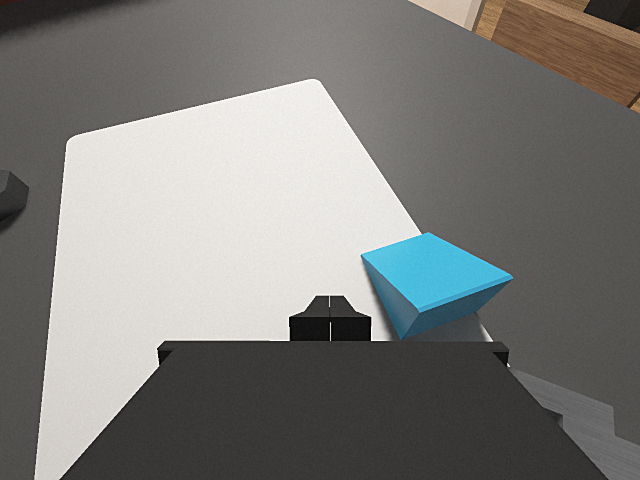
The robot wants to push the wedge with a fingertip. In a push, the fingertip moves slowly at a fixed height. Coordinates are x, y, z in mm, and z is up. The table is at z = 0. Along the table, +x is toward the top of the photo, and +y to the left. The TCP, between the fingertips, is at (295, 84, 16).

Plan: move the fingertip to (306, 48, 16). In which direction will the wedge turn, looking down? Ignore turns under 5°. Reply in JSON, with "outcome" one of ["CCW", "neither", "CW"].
{"outcome": "neither"}

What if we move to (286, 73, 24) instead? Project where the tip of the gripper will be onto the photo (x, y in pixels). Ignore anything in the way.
(354, 324)

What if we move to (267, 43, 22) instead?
(426, 370)
